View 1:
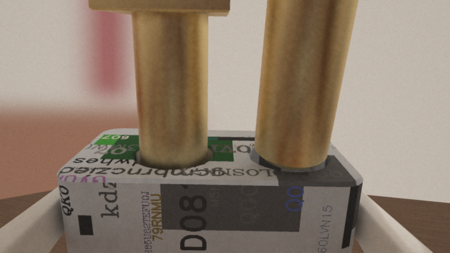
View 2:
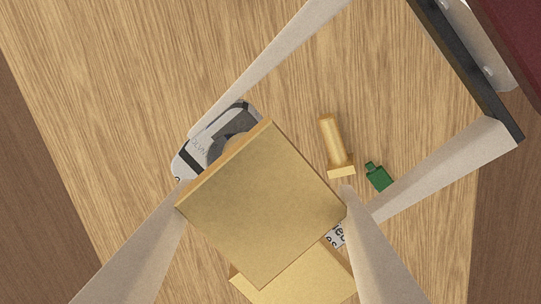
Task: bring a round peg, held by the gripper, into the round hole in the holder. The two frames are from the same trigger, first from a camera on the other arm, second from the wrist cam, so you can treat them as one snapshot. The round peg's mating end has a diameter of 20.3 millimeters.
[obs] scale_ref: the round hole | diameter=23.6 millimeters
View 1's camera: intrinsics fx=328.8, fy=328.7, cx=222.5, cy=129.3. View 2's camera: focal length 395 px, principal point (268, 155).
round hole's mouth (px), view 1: (287, 155)
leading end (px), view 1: (289, 154)
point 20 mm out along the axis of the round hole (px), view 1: (293, 89)
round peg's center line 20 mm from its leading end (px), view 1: (298, 87)
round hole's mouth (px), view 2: (234, 160)
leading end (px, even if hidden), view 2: (246, 155)
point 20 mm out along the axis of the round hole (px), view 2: (231, 176)
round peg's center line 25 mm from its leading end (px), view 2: (250, 168)
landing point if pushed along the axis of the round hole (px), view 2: (246, 153)
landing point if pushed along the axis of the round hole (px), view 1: (288, 162)
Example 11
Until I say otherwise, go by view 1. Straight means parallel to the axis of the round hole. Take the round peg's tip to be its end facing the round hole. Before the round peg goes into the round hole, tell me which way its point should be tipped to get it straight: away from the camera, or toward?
Toward
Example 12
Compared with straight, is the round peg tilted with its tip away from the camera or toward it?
It's tilted with its tip away from the camera.
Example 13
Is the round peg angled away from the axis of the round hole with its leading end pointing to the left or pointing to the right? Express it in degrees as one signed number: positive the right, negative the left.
-2.8
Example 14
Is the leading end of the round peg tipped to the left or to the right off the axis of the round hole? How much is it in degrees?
2.8° left
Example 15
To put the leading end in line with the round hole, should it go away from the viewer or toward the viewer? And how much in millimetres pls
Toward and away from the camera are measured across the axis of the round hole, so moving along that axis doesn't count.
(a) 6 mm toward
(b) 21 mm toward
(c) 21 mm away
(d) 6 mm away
d
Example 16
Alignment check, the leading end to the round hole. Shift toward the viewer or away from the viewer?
away
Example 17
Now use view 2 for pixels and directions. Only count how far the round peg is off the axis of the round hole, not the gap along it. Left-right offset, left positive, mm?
-5 mm
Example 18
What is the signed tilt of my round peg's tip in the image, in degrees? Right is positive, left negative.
-4.5°
